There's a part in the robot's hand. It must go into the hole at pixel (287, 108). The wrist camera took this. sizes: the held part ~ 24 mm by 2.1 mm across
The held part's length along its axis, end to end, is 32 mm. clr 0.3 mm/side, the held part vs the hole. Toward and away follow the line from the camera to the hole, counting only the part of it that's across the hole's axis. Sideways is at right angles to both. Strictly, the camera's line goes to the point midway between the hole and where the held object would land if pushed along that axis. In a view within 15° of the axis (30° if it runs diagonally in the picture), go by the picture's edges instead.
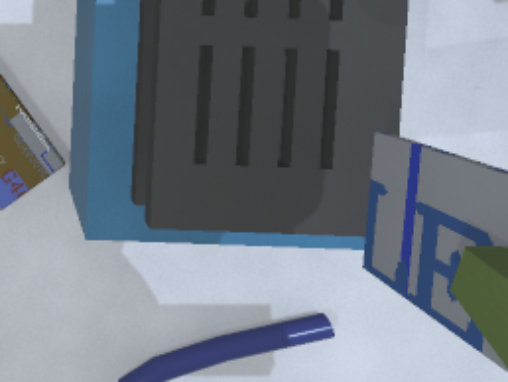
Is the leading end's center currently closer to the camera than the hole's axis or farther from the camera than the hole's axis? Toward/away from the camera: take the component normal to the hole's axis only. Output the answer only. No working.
farther
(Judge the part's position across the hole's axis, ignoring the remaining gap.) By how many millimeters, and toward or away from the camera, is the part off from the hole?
11.4 mm away from the camera.
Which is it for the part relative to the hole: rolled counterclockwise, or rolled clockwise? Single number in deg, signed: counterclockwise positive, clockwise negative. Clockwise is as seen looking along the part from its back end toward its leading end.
-1
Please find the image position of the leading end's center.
(373, 199)
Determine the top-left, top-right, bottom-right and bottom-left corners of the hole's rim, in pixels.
(284, 47), (297, 48), (290, 167), (277, 167)
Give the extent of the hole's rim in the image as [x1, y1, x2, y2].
[277, 47, 297, 167]
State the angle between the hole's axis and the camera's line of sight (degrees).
30
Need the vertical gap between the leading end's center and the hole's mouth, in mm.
15.9
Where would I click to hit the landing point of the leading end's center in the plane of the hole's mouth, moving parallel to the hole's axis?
(318, 171)
